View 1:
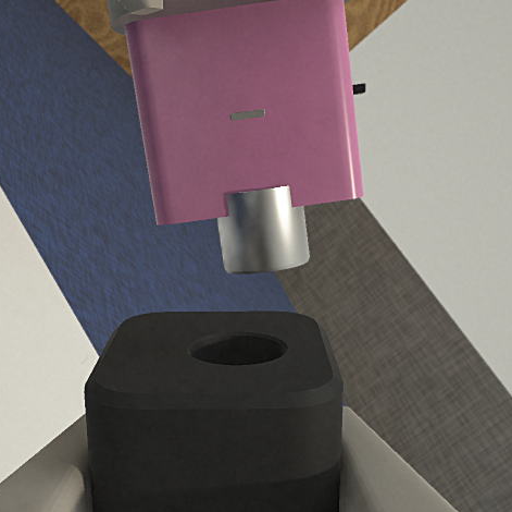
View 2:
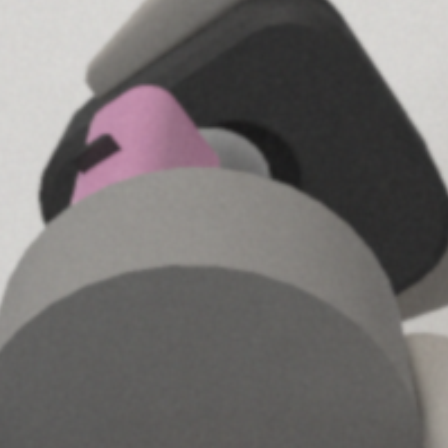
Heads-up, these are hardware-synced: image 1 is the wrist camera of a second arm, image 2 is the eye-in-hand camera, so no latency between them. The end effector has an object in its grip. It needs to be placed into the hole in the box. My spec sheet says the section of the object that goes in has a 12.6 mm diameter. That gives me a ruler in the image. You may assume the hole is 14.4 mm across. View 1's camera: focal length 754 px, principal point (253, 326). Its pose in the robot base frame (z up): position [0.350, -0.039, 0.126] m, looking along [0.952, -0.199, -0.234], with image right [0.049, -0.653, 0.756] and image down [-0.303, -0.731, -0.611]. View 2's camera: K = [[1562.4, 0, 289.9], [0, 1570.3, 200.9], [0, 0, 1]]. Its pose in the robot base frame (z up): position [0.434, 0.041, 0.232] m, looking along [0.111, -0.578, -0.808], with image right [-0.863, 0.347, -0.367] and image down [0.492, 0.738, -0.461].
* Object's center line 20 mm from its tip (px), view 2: (204, 273)
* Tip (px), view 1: (267, 265)

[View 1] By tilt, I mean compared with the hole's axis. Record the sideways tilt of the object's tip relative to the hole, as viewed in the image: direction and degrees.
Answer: Right, 8°
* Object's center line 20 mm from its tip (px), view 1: (248, 125)
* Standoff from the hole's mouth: 12.5 mm
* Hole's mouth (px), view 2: (237, 187)

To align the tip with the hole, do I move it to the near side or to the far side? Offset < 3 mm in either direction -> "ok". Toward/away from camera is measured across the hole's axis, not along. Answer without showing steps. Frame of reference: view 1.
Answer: ok
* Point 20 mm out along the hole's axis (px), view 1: (236, 215)
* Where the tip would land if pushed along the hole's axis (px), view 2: (212, 155)
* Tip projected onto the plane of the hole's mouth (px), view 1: (267, 346)

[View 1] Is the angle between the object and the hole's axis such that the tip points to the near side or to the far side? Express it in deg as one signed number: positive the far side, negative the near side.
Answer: -5
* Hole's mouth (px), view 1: (237, 347)
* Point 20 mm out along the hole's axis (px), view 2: (235, 238)
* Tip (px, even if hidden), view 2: (209, 184)

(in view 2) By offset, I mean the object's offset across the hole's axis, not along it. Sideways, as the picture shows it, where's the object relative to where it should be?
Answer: Too far left

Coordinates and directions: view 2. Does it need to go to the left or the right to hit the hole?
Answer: right
